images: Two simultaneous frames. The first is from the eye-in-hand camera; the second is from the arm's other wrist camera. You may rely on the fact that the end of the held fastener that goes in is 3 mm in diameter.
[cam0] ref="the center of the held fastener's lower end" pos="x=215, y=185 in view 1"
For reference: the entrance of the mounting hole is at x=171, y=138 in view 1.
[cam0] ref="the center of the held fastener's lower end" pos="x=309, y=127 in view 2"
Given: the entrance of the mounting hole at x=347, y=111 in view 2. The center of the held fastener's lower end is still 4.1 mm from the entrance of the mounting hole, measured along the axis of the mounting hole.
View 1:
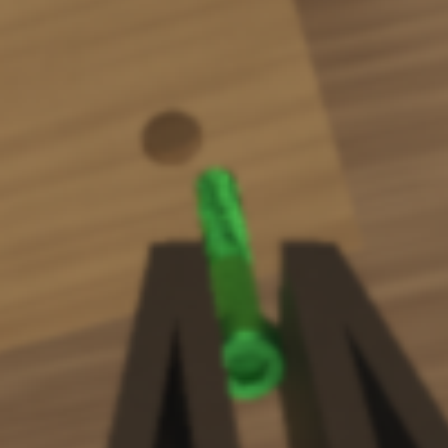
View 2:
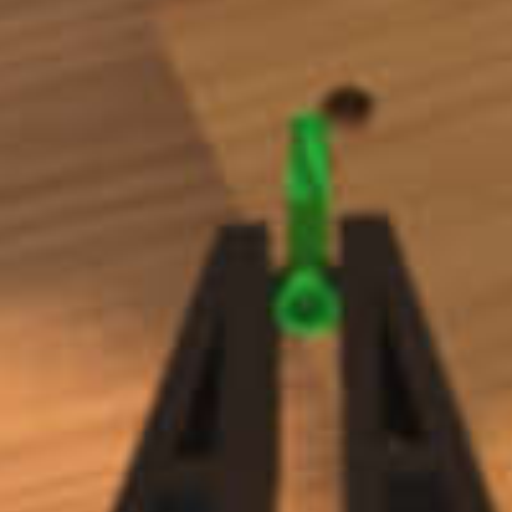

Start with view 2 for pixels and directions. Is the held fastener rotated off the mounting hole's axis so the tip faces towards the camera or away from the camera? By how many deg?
1 degree away
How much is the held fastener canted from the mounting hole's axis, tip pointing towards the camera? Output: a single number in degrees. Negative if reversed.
-1
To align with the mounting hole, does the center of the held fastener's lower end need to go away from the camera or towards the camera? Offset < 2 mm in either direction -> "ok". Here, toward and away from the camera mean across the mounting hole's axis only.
ok
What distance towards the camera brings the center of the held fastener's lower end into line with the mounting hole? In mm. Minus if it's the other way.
-1.1
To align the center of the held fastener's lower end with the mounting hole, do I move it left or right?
Right
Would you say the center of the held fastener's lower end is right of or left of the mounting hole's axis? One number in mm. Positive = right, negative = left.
-2.8
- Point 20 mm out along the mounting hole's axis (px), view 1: x=205, y=294
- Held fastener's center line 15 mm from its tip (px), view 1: x=237, y=309
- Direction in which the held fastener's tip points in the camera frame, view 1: [0.00, -0.30, 0.95]
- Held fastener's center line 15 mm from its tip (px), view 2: x=308, y=250
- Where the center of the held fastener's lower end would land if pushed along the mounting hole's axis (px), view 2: x=311, y=96
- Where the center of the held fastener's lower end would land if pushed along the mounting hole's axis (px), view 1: x=208, y=156
